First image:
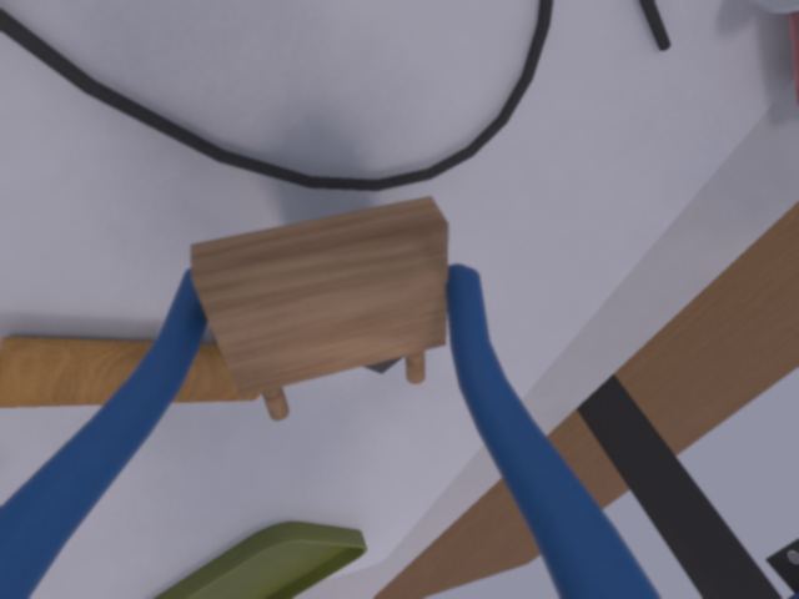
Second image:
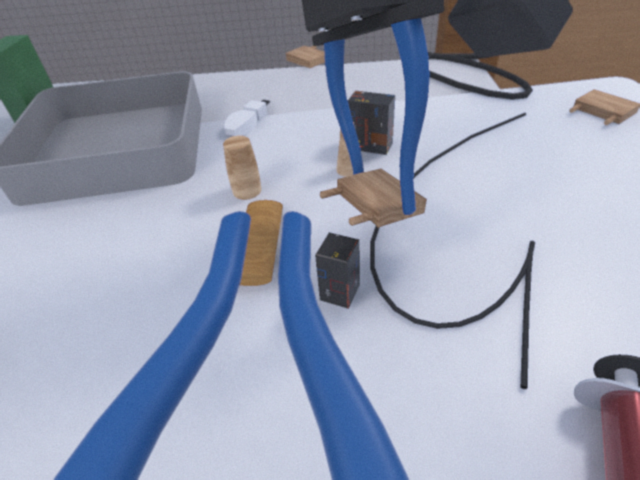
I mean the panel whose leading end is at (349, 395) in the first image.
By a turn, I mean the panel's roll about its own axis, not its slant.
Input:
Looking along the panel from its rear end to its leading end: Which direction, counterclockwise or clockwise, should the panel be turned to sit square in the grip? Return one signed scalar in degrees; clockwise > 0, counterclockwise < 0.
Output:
16
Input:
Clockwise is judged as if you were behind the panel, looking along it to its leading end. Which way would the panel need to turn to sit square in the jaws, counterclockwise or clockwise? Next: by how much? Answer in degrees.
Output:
clockwise, 16°
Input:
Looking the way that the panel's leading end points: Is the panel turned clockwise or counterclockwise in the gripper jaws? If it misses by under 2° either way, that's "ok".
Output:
counterclockwise
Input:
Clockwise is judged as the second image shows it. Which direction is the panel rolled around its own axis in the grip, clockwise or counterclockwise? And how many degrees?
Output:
clockwise, 16°
